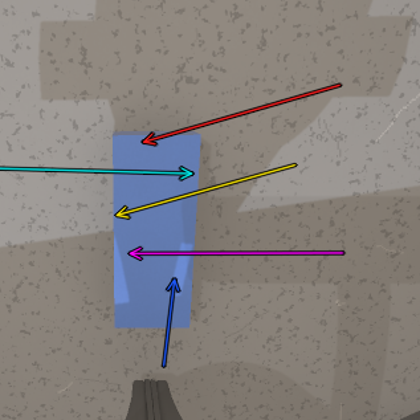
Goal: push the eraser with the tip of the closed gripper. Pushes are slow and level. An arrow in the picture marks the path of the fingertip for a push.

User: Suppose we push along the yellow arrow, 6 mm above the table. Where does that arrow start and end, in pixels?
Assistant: From (295, 164) to (116, 215)

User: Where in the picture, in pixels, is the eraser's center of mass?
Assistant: (152, 232)

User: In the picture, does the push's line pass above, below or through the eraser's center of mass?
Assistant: Above it

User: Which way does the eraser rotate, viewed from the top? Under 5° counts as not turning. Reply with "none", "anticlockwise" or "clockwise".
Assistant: anticlockwise
